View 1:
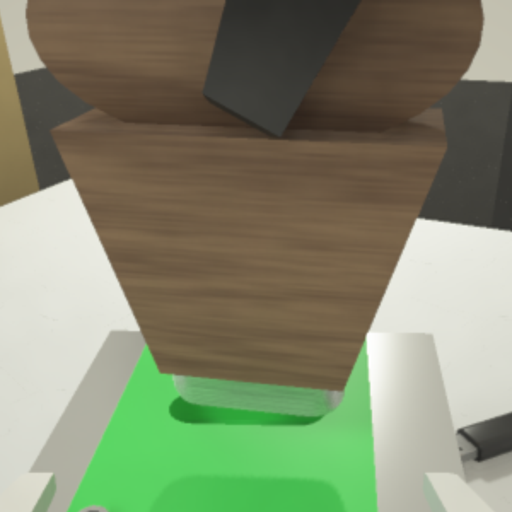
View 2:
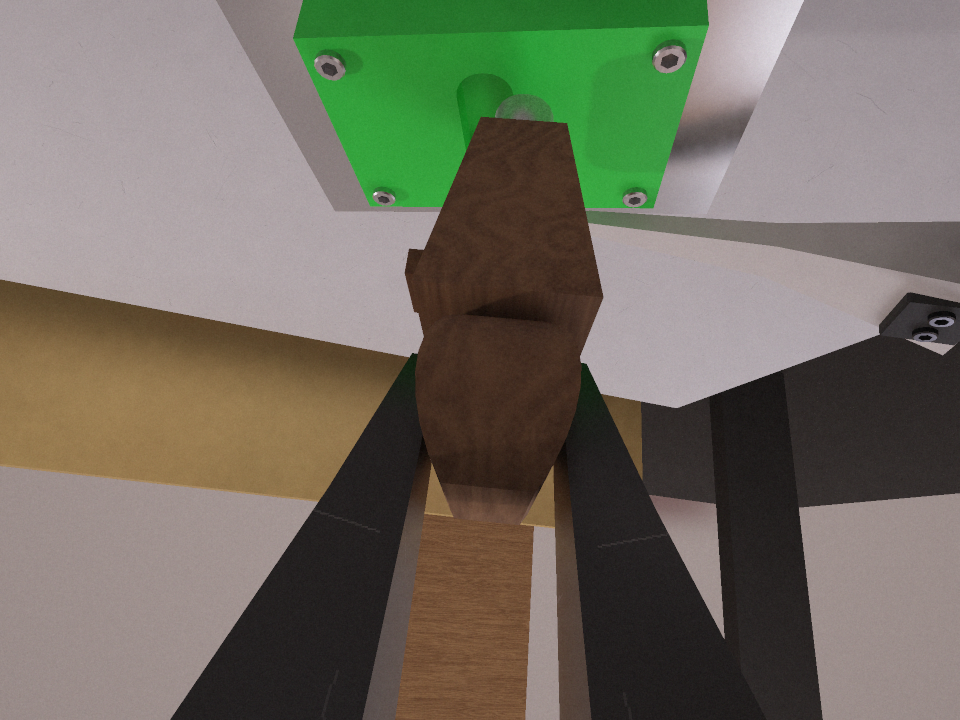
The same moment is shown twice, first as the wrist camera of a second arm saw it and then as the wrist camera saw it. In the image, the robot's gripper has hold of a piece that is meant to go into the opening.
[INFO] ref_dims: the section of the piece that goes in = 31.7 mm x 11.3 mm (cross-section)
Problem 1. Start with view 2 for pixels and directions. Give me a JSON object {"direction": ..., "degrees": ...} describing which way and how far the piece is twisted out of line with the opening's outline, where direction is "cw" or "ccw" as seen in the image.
{"direction": "cw", "degrees": 5}
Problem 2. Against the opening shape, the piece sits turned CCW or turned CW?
CW
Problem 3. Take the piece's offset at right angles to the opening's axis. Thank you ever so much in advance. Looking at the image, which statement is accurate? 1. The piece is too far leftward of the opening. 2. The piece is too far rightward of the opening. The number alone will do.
2
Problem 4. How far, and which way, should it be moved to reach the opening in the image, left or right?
7.2 mm left
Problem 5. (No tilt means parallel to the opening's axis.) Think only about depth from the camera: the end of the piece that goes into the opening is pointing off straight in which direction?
Away from the camera
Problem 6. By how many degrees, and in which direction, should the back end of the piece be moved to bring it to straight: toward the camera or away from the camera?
2°, away from the camera
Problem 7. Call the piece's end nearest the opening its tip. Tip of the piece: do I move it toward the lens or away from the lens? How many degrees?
Toward the lens, 2°
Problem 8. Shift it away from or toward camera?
Away
